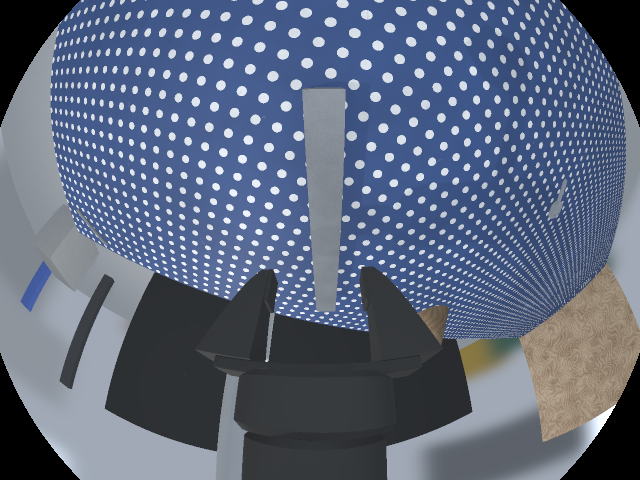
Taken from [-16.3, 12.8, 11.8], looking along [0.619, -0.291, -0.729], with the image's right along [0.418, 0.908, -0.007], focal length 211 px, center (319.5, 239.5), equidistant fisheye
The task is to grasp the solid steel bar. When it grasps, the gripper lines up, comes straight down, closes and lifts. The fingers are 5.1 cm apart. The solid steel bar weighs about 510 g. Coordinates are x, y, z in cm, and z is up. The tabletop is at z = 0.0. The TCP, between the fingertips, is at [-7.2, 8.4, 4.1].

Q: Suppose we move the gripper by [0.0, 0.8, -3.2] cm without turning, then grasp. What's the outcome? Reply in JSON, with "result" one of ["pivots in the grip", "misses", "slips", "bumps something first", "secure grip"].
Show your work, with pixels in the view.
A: Open fingertips: [292, 236] and [365, 234]
Their height above the table: 0.9 cm
Way in: clear.
The fingers overlap it by 0.9 cm from their tips.
Width at the pads: 1.9 cm
Once gripped, the pads press on it head-on.
Weight: about 510 g
Center of mass: [325, 235], 0.0 cm horizontally from the middle of where it's gripped
The pads can hold that.
Answer: {"result": "secure grip"}

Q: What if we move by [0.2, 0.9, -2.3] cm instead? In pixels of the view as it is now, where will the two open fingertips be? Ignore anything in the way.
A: [293, 247] and [369, 244]

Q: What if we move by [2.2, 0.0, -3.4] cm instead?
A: [297, 256] and [363, 254]
